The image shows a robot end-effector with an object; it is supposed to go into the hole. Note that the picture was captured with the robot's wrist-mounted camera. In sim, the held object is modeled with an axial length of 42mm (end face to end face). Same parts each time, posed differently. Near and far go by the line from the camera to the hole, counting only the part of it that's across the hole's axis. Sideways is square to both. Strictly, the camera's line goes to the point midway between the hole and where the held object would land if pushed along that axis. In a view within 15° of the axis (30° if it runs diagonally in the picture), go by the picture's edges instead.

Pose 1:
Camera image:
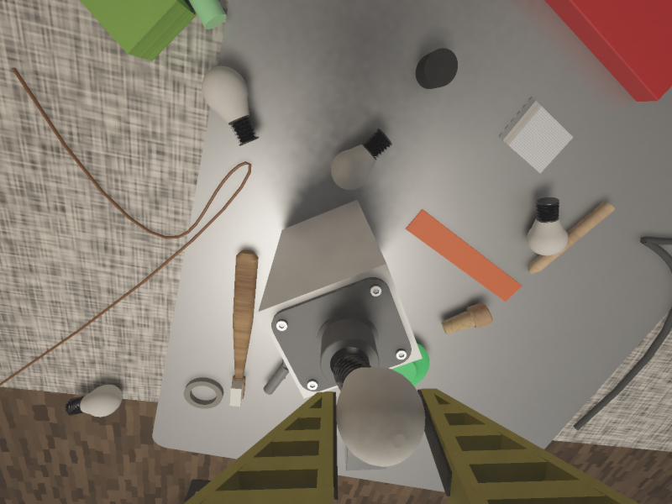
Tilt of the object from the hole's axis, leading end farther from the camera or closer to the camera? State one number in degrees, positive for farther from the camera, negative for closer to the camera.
+13
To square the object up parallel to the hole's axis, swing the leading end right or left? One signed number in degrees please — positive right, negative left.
+15
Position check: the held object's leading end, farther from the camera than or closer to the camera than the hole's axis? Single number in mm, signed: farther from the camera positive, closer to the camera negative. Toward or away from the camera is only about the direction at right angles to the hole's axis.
0
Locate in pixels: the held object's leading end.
[350, 370]
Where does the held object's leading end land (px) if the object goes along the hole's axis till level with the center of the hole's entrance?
[349, 364]

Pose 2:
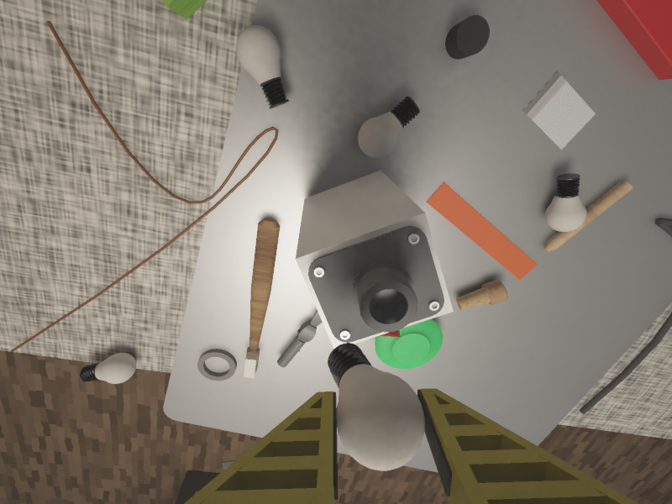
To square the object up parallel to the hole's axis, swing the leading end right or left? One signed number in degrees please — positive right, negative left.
+18
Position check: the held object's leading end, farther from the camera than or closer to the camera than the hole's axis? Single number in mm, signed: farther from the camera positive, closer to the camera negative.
+11
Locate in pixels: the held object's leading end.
[344, 358]
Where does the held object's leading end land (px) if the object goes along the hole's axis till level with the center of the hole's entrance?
[343, 340]

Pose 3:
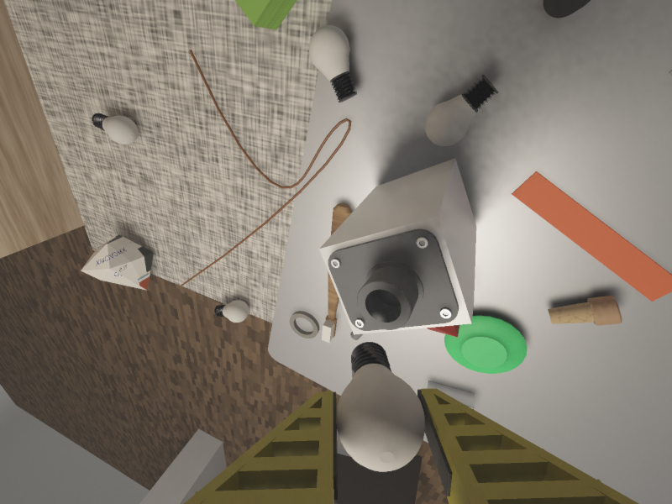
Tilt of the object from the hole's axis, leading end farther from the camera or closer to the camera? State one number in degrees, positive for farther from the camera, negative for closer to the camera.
+16
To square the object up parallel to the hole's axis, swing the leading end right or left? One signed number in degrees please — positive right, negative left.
+21
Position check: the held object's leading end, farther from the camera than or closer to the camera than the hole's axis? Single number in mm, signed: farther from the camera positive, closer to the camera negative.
+11
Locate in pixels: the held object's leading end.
[368, 356]
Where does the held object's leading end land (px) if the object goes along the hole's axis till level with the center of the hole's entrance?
[382, 330]
